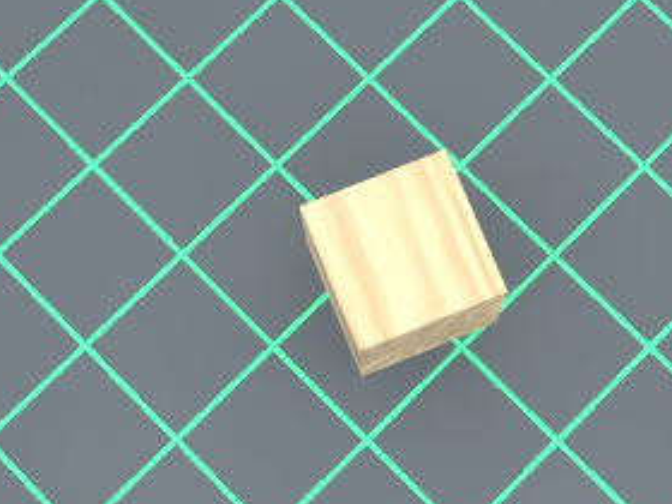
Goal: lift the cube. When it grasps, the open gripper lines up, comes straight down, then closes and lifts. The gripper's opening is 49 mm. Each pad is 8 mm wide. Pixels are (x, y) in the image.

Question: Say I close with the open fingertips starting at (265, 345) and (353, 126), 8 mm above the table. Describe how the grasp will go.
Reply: It slips out as the fingers close.
